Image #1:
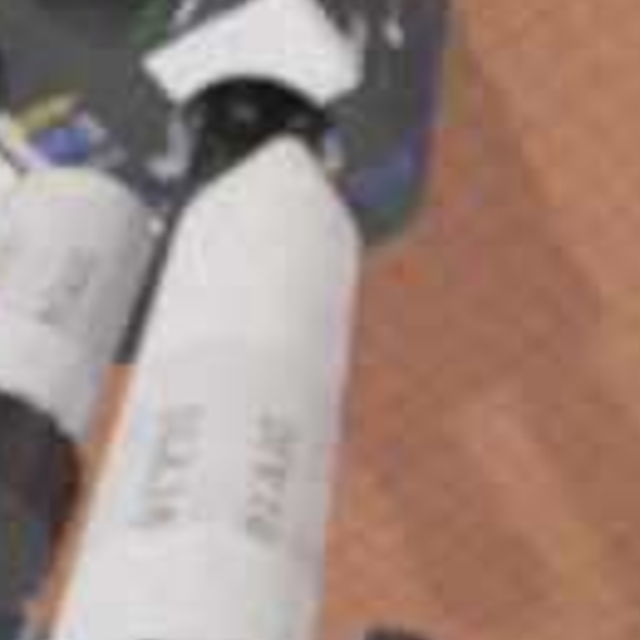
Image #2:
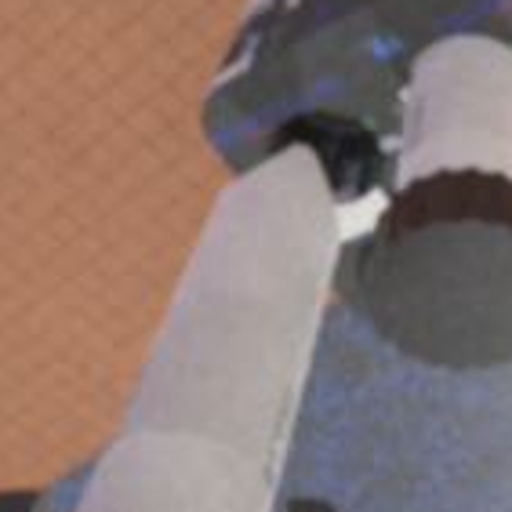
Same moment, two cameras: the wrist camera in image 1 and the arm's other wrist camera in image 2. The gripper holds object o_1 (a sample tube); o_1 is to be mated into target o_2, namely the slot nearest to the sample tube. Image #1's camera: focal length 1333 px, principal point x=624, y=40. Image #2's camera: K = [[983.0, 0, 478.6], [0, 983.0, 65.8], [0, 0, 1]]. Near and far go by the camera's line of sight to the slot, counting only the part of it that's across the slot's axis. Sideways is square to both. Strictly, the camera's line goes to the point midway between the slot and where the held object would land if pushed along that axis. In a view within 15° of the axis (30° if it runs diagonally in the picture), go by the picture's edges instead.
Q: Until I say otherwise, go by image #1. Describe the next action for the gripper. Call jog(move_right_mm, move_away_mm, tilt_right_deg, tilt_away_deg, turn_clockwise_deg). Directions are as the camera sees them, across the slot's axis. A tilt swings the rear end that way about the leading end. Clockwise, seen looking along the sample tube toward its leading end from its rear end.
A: jog(-4.9, 0.1, -2, 1, 0)
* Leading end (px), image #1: x=287, y=156
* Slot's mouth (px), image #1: x=255, y=141
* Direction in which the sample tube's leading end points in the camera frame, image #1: [-0.10, -0.50, 0.86]
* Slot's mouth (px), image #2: x=326, y=160
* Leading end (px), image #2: x=301, y=157
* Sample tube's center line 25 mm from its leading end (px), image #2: x=272, y=240
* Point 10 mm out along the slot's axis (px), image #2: x=319, y=190
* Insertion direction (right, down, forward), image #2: [0.00, -0.50, 0.87]
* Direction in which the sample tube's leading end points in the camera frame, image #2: [0.05, -0.50, 0.87]
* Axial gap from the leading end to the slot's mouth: 1 mm
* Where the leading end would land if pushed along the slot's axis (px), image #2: x=302, y=153
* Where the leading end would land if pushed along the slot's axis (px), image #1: x=289, y=150
